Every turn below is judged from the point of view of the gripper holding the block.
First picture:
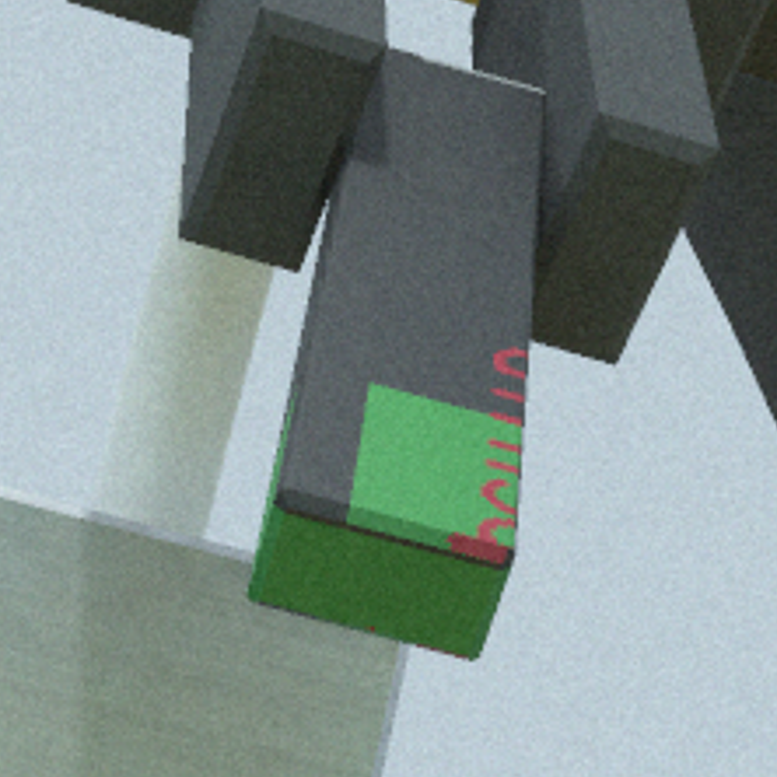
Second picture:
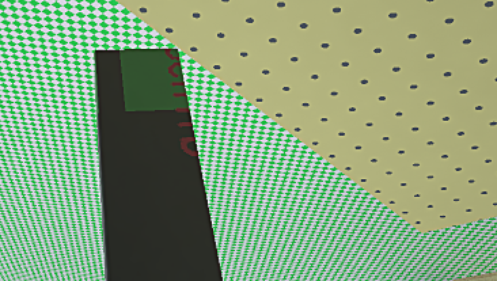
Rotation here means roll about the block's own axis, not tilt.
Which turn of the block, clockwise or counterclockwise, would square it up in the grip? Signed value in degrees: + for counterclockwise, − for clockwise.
4
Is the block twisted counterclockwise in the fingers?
No
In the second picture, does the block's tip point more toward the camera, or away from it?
Away
